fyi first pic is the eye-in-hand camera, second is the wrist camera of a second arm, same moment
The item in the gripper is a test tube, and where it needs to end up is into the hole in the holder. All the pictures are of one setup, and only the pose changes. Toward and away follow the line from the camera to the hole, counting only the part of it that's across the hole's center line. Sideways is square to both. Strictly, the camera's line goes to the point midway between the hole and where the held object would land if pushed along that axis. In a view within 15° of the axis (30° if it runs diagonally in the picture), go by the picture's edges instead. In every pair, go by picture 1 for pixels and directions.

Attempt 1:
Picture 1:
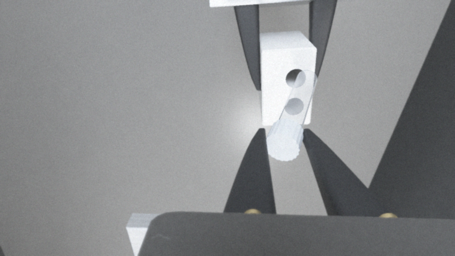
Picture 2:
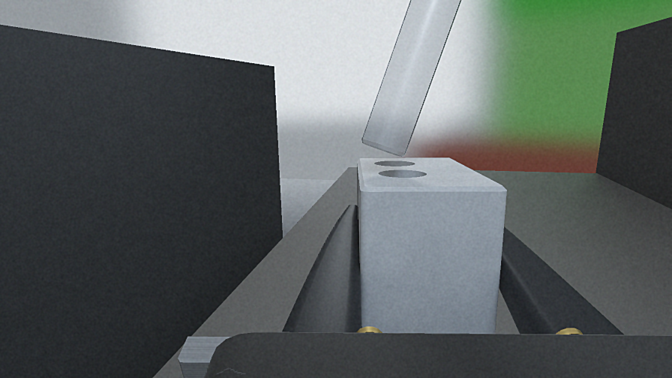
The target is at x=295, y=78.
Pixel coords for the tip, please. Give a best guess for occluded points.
x=307, y=78
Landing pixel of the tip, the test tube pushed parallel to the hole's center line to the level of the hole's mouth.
x=305, y=75
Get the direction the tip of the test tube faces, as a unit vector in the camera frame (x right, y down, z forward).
[0.37, -0.58, 0.73]
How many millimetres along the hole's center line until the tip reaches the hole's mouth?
7.1 mm

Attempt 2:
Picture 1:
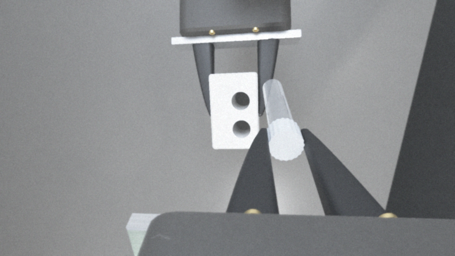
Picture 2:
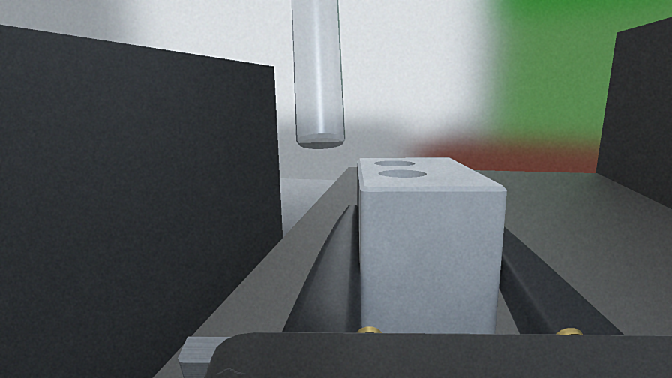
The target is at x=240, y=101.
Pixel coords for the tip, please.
x=272, y=87
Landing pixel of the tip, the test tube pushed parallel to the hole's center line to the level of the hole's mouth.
x=271, y=87
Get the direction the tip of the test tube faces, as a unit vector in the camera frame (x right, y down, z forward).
[0.05, -0.50, 0.86]
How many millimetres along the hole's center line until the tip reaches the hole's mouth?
9.5 mm

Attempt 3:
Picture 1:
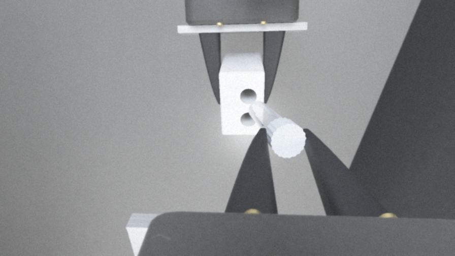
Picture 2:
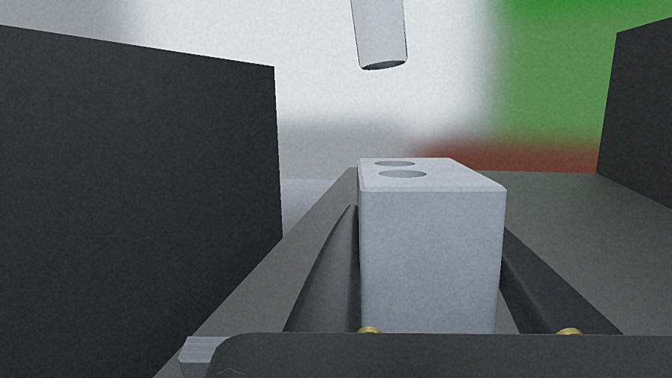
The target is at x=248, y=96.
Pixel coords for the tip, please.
x=257, y=109
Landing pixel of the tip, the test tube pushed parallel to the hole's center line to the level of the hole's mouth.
x=255, y=93
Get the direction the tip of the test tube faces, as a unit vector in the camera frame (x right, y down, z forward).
[-0.09, -0.27, 0.96]
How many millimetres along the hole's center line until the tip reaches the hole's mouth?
29.9 mm

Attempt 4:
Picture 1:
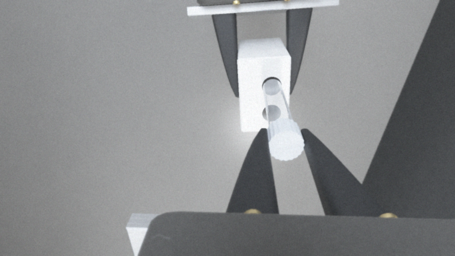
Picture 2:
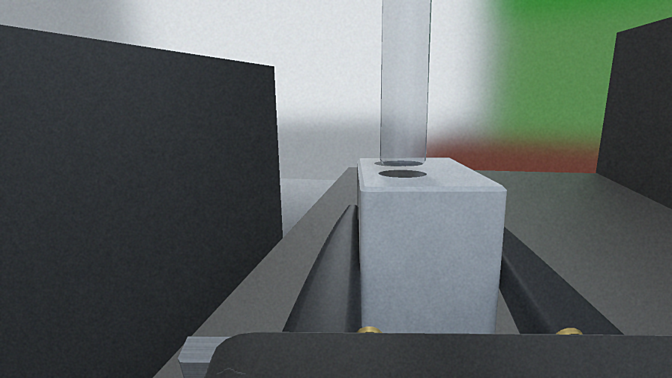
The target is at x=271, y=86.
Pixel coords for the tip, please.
x=272, y=87
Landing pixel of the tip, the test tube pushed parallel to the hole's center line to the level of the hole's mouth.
x=271, y=86
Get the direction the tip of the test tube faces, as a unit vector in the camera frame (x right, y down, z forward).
[0.05, -0.50, 0.86]
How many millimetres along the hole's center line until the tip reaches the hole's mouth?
3.0 mm

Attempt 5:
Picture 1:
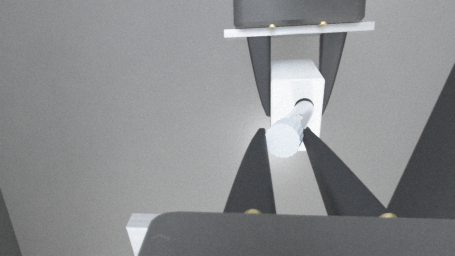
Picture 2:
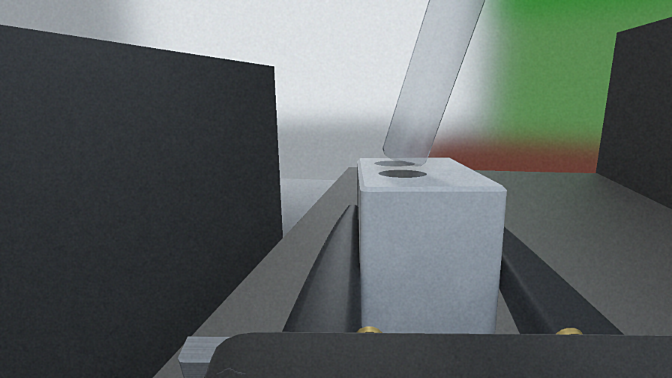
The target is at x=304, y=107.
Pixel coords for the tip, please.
x=304, y=109
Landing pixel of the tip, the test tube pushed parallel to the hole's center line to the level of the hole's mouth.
x=303, y=107
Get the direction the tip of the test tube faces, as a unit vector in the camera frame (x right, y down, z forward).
[0.39, -0.26, 0.88]
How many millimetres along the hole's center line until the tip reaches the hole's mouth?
4.6 mm
